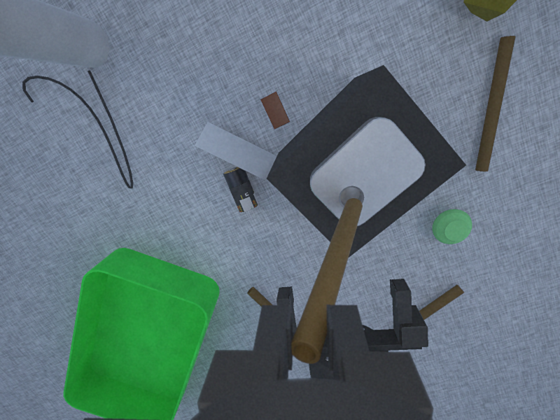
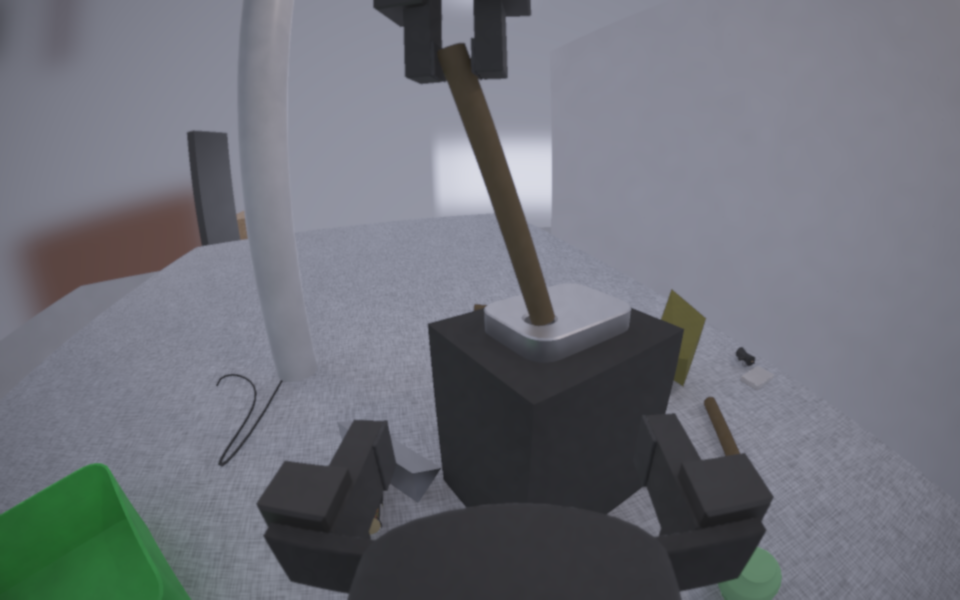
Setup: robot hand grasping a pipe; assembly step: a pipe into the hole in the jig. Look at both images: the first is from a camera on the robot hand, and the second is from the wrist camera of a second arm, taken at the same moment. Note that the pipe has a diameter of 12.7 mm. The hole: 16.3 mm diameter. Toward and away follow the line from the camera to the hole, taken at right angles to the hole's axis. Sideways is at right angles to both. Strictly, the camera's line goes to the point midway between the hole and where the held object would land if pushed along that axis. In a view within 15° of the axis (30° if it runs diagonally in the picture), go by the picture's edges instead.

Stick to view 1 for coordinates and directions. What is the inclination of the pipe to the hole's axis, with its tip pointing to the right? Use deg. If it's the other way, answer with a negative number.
18
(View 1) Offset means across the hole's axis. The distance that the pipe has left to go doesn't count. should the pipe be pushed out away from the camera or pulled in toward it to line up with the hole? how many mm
pulled in toward the camera, 5.6 mm
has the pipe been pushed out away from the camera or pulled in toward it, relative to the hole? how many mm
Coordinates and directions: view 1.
pushed out away from the camera, 5.6 mm
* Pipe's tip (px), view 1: (353, 205)
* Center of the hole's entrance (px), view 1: (351, 198)
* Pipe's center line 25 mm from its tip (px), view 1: (348, 221)
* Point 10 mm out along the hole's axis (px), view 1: (353, 202)
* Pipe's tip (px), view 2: (543, 318)
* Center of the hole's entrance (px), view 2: (539, 318)
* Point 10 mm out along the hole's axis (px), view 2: (540, 300)
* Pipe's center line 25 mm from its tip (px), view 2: (529, 275)
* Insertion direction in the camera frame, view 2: [0.03, 0.93, 0.37]
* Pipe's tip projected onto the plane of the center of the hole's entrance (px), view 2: (542, 322)
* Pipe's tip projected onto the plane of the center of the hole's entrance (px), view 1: (353, 204)
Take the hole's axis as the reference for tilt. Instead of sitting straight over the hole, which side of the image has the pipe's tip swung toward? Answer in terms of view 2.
Right
